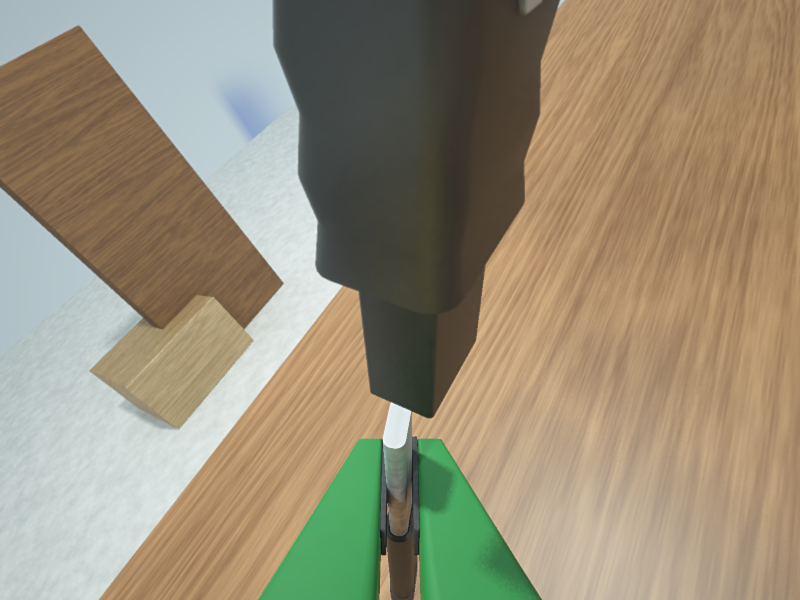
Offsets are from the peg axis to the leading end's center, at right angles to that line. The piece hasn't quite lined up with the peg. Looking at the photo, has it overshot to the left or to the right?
It has overshot to the right.

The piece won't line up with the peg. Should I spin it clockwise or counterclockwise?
Spin it 18.6° counterclockwise.

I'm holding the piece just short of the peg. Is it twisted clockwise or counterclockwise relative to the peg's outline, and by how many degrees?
Clockwise, 18.6 degrees.

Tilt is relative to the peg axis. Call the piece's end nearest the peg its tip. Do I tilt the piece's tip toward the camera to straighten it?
Yes.

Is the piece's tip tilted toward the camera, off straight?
No.

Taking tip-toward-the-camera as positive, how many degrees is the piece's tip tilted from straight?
-1.7 degrees

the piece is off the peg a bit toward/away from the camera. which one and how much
toward, 2.2 mm

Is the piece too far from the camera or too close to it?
Too close to the camera, by 2.2 mm.

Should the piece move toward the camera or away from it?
away
